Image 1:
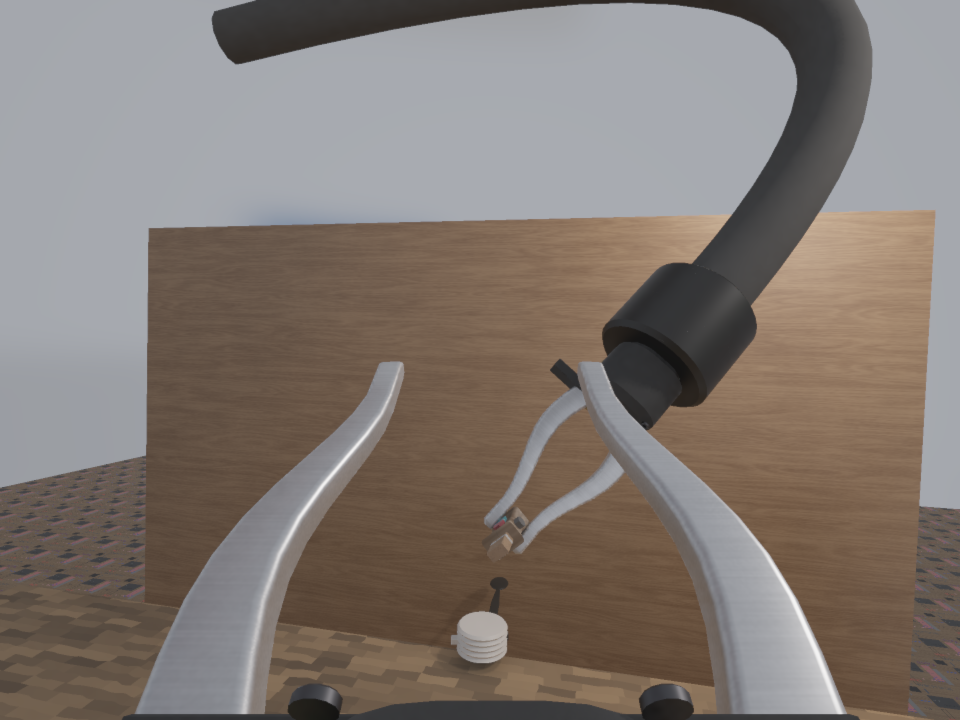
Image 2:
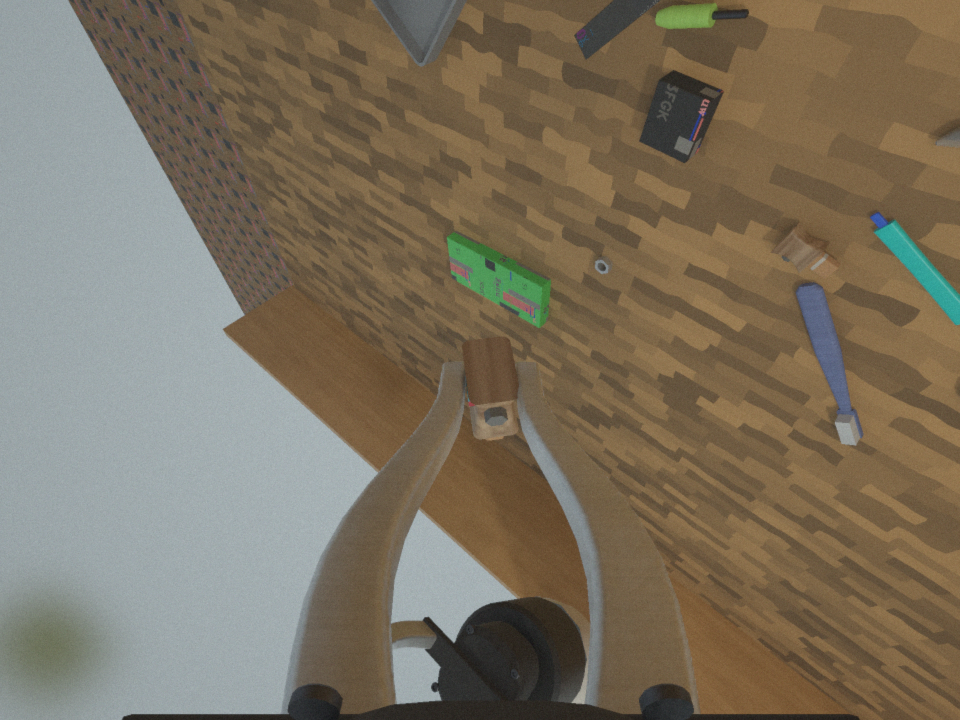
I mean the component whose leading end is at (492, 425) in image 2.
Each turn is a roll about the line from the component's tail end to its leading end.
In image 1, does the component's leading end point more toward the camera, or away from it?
toward

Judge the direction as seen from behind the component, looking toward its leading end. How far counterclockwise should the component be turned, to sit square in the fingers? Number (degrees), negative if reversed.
-8

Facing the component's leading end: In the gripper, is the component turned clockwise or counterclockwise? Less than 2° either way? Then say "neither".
clockwise
